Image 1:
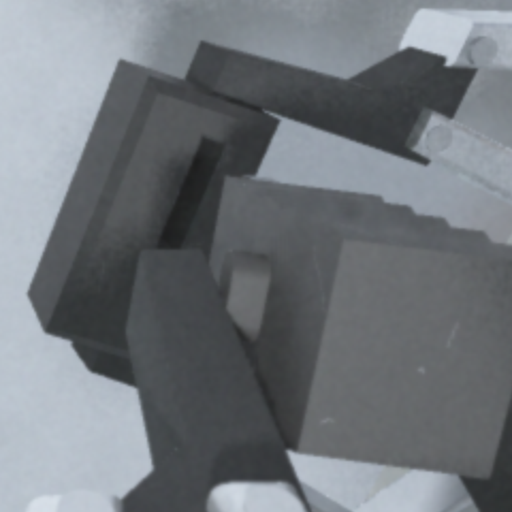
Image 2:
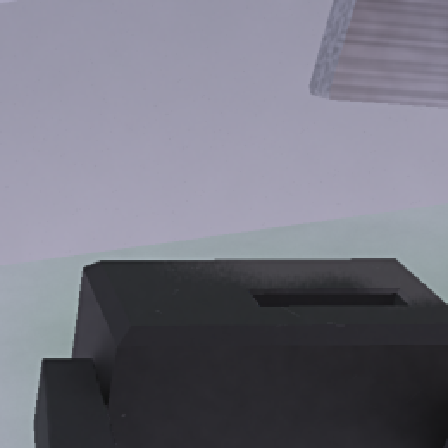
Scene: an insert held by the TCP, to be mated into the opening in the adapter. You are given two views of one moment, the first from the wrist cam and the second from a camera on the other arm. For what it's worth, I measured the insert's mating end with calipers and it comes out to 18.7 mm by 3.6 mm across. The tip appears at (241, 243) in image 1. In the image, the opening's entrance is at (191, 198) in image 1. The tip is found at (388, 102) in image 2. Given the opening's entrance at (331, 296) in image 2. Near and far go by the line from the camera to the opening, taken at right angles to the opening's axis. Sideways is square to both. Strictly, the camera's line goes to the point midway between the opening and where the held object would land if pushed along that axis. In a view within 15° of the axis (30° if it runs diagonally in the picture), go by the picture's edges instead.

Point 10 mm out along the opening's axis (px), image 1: (210, 215)
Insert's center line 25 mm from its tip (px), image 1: (296, 280)
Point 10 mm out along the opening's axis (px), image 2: (353, 222)
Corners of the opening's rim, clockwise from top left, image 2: (251, 290), (398, 289), (412, 303), (262, 304)
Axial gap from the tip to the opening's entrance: 24.3 mm
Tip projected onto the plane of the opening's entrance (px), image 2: (330, 296)
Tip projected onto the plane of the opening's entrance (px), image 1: (190, 198)
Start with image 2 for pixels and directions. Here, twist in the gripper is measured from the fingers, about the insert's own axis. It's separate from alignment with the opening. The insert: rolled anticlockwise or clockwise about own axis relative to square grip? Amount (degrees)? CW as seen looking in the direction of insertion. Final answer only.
Clockwise, 7.6°
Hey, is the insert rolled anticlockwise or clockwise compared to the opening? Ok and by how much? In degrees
Anticlockwise, 11.4°
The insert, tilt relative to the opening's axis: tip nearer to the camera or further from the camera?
Nearer
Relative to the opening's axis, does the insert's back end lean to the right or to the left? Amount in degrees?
Right, 1.2°
